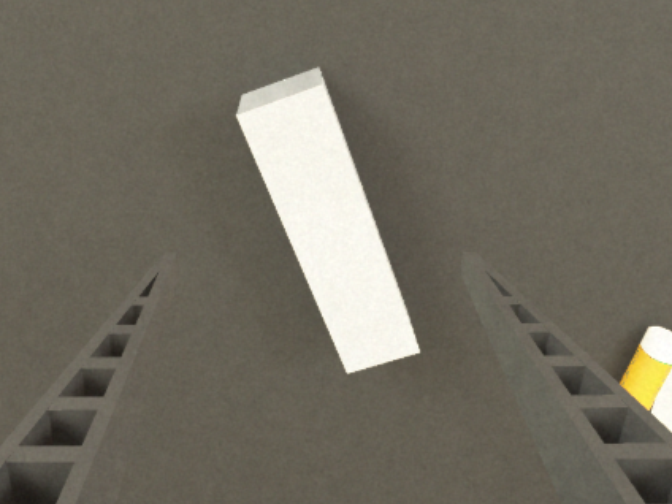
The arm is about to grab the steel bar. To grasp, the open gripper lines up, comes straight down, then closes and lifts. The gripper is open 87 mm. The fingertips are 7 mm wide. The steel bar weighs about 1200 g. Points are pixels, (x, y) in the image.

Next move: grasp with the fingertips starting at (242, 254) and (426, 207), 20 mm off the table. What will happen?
It's held firmly, and lifts cleanly.
